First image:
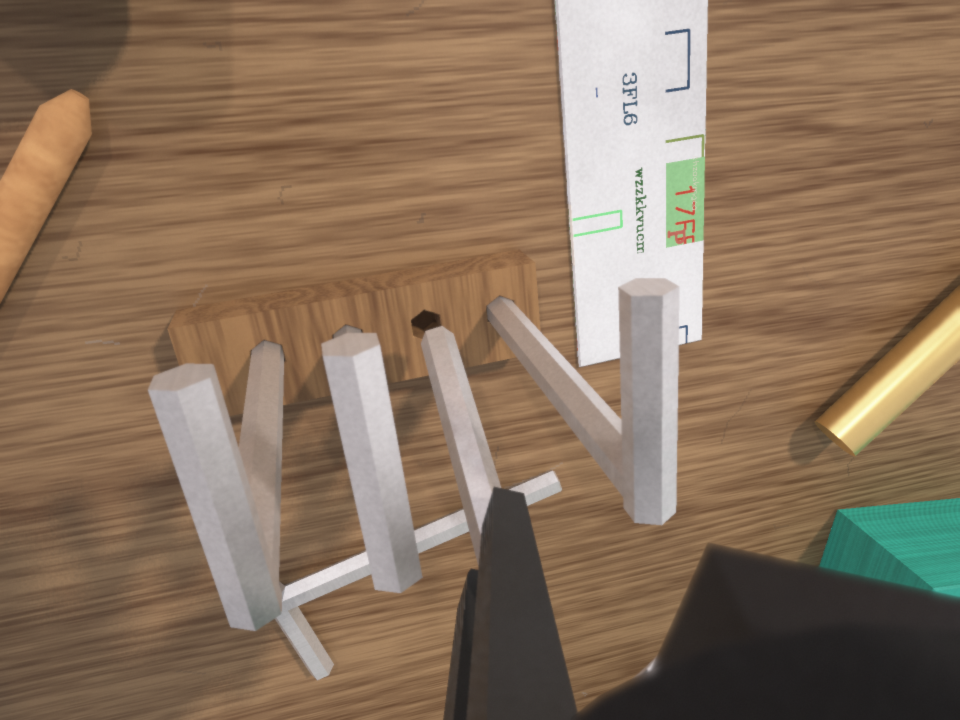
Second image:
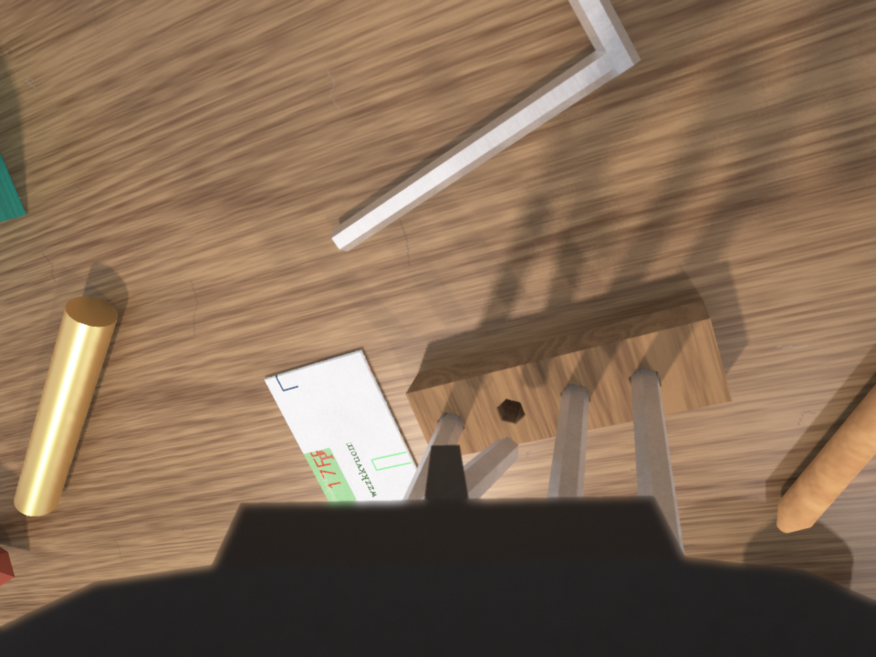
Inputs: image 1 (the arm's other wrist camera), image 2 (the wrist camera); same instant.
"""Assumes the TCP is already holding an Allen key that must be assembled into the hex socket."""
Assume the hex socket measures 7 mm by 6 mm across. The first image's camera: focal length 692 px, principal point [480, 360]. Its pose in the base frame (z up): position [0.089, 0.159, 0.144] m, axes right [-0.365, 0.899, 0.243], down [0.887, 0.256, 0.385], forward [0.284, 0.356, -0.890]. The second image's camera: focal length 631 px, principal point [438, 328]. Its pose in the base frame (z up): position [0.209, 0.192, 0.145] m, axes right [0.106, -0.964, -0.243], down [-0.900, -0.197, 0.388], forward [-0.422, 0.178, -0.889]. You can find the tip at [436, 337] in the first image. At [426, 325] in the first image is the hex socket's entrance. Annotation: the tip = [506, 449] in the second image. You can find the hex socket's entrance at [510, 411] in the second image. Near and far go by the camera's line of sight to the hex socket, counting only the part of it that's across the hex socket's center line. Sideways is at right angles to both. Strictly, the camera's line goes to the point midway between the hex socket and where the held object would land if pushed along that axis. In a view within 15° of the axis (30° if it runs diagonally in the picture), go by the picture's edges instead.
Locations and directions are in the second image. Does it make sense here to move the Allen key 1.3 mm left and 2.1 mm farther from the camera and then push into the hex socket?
No. That move goes the wrong way. Swing the Allen key's tail end 10 deg right and 19 deg farther from the camera, pivoting on its tip. Twist it 21 deg counterclockwise, as seen from its tail end. Shift the Allen key 1.3 mm left and 2.1 mm closer to the camera. Then slide it straight in.
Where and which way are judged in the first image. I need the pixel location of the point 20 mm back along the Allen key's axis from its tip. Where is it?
[459, 416]
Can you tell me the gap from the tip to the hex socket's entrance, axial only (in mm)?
13.0
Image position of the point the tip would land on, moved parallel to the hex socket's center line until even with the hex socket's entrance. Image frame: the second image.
[514, 420]
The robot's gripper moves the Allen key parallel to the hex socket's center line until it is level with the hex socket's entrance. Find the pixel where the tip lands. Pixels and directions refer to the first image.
[424, 314]
